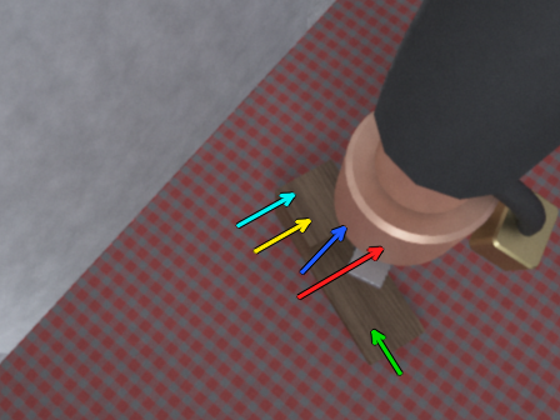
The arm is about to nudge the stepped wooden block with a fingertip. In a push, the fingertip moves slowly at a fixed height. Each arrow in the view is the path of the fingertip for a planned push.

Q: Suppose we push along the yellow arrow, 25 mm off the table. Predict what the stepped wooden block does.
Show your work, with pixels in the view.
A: The push goes from [255, 251] to [308, 221].
In the view, it goes mostly right.
The center of mass is at [332, 240].
The push's line passes above the center of mass.
Pushing right, above the center of mass, turns it clockwise.
Answer: It slides, and turns clockwise by about 25° (seen from above).
